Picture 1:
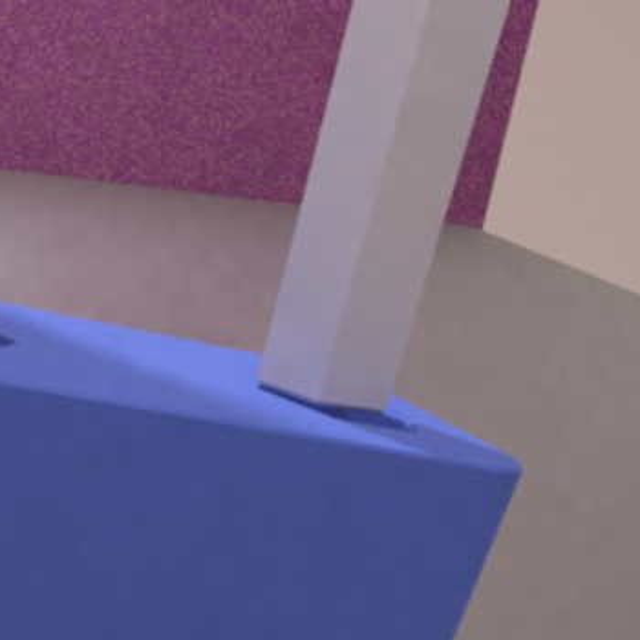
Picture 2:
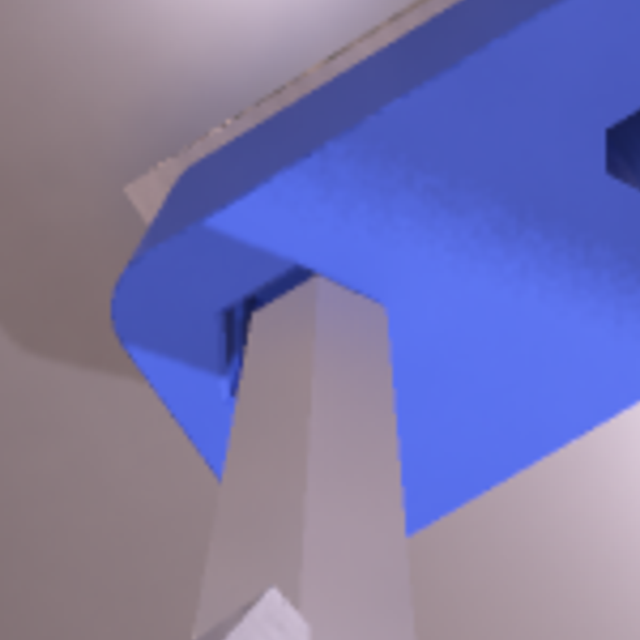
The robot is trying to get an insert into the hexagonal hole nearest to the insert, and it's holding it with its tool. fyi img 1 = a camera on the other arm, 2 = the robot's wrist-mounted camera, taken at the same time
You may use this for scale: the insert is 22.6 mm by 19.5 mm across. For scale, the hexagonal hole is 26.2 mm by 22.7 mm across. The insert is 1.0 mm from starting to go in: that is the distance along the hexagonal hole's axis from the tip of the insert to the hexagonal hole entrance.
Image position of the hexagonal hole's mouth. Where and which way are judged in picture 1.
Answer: [337, 403]
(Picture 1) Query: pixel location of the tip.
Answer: [321, 393]
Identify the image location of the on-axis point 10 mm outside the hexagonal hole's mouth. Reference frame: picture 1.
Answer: [358, 340]
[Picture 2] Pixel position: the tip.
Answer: [320, 345]
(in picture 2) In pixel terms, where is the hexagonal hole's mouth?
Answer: [302, 354]
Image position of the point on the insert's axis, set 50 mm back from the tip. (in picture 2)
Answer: [312, 531]
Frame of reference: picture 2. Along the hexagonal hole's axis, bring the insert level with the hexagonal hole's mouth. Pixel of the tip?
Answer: [321, 342]
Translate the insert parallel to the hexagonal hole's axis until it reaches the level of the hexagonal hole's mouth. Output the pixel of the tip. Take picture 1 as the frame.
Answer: [319, 399]
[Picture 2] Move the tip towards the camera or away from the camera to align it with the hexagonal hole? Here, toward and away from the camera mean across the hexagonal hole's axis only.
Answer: Away
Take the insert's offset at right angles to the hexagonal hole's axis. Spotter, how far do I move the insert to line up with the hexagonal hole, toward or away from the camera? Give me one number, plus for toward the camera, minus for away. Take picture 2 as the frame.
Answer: -2 mm
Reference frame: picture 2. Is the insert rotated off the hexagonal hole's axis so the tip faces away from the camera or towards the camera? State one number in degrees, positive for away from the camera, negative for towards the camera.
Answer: 1
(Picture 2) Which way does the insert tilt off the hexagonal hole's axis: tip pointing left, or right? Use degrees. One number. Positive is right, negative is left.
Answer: -2
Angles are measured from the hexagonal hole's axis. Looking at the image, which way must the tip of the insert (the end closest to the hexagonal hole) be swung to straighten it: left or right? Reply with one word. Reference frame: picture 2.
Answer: right
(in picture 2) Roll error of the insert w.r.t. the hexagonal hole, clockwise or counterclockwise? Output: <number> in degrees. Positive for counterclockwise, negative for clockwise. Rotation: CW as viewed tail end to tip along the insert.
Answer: -1
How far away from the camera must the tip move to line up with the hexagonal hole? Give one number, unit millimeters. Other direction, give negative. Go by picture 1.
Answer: 2
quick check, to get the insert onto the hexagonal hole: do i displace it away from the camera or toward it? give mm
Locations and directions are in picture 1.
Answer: away from the camera, 2 mm
